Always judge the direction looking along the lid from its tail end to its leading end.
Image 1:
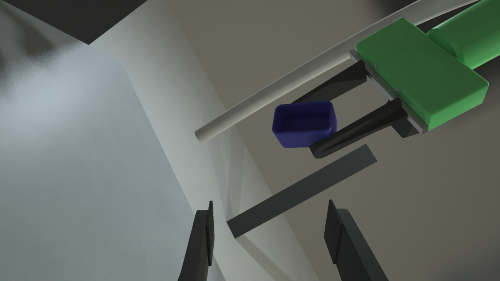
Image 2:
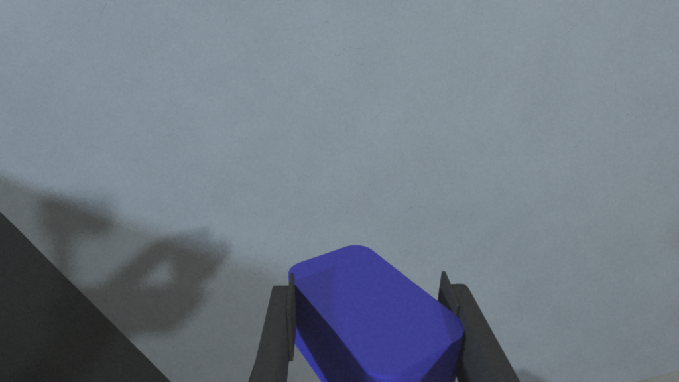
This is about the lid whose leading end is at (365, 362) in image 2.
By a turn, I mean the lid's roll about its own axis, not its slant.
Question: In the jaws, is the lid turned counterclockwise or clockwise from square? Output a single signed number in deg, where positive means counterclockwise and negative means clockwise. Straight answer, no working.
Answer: 31
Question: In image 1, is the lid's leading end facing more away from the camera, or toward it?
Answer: toward
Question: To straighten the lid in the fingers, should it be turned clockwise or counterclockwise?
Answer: clockwise
